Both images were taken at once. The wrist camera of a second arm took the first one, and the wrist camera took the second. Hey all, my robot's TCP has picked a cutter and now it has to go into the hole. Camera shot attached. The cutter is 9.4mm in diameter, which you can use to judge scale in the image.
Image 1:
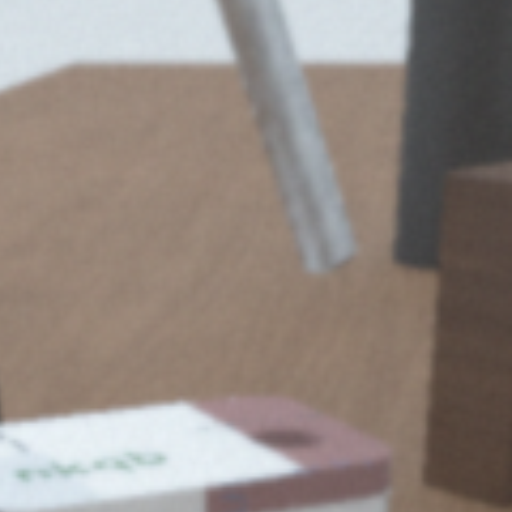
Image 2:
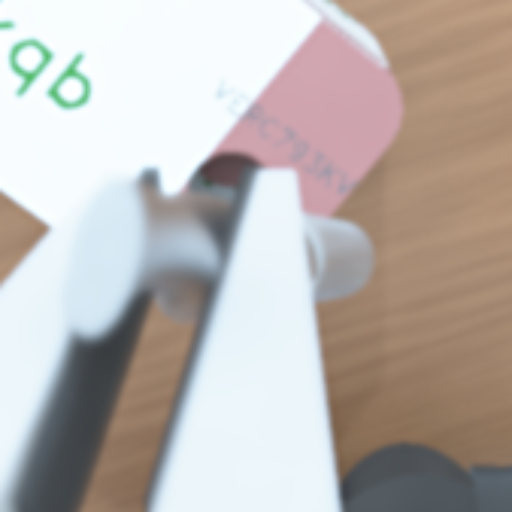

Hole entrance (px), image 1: [287, 437]
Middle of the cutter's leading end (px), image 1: [331, 264]
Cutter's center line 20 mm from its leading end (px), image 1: [294, 147]
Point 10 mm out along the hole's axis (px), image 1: [289, 378]
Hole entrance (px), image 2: [230, 195]
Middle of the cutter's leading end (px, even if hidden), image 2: [337, 259]
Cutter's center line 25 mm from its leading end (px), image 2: [309, 258]
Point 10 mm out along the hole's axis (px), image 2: [229, 215]
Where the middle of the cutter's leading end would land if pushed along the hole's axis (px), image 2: [326, 202]
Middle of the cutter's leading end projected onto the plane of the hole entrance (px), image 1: [324, 419]
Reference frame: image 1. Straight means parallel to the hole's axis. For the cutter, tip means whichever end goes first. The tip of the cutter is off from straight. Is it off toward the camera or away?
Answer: away
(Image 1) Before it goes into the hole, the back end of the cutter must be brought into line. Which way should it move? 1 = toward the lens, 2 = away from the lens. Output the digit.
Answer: 2
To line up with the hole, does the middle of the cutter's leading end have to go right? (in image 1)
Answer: No
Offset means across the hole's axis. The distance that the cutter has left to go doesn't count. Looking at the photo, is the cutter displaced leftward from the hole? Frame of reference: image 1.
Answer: No
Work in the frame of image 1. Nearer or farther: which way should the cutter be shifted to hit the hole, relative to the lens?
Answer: Nearer
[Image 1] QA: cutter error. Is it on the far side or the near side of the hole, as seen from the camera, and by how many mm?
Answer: Far side, 12.0 mm
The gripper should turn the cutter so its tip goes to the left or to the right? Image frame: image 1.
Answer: So the tip goes to the left.
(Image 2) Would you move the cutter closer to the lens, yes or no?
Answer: Yes
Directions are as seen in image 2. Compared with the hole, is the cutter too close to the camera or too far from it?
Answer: Too far
